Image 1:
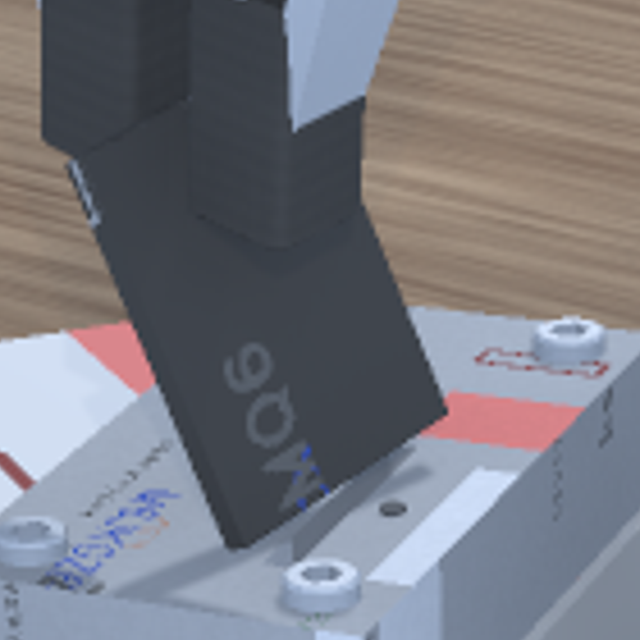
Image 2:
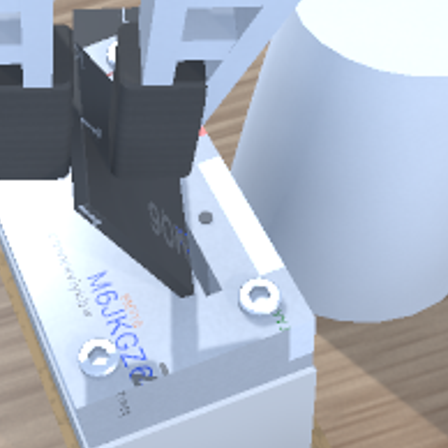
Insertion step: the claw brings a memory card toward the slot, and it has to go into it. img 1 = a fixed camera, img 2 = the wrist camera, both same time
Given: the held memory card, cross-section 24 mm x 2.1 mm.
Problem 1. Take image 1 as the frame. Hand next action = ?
Swing the memory card's tail end 20° to the right and 9° nearer to the camera, pivoting on its leading end. Roll it 18° anticlockwise, as seen from its tail end. Then slide it straight in.
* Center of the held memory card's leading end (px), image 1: (340, 481)
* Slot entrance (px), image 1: (342, 504)
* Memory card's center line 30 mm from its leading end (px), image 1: (191, 122)
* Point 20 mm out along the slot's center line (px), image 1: (335, 258)
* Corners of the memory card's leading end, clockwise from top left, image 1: (227, 551), (430, 416), (450, 414), (246, 549)
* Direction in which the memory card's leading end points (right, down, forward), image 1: [0.41, 0.90, 0.17]
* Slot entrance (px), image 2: (179, 228)
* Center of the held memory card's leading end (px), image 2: (178, 221)
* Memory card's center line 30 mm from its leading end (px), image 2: (82, 129)
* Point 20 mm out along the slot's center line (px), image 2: (170, 144)
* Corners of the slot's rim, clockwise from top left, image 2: (140, 171), (155, 165), (222, 290), (206, 296)
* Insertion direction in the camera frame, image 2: [0.23, 0.54, 0.81]
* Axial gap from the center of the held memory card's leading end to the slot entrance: 2 mm
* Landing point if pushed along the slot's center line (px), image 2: (179, 228)
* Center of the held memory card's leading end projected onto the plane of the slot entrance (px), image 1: (341, 504)
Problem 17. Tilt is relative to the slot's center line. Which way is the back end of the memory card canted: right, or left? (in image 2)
It's canted left.
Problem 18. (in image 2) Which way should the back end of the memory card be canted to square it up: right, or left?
It should be canted right.
